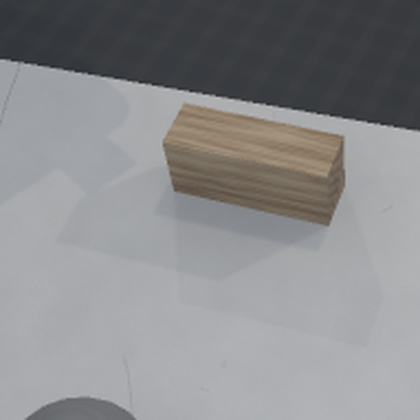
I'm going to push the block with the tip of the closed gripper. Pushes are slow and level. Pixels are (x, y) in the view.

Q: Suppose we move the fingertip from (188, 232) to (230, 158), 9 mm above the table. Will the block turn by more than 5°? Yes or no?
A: Yes
